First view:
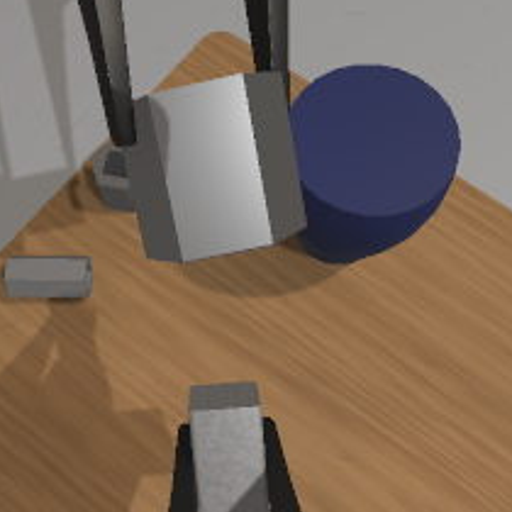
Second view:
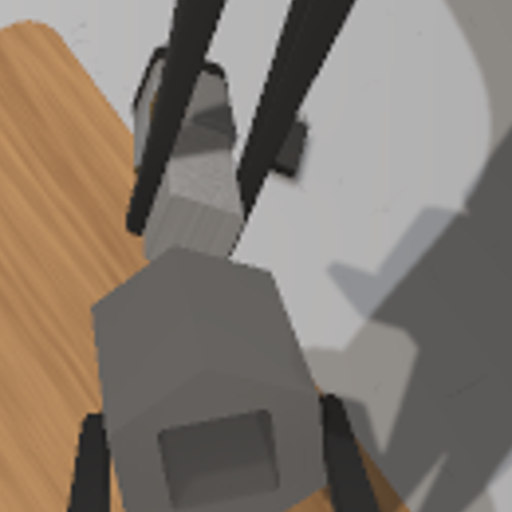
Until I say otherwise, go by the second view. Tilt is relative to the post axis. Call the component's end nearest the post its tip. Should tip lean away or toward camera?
away

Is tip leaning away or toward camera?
toward

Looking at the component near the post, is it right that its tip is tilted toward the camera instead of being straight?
Yes

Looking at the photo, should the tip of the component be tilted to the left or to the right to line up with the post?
To the right.

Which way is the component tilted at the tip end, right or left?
Left

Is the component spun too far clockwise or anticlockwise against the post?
anticlockwise

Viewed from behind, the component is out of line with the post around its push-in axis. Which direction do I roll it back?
Clockwise

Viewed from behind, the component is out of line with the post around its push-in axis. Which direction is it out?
Counterclockwise

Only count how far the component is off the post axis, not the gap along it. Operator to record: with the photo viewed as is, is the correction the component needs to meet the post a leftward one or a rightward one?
Rightward

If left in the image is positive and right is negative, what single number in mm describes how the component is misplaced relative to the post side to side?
+2 mm

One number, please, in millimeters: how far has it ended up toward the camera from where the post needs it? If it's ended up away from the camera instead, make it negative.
+2 mm

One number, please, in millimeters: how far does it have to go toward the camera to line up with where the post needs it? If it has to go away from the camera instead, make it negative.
-2 mm
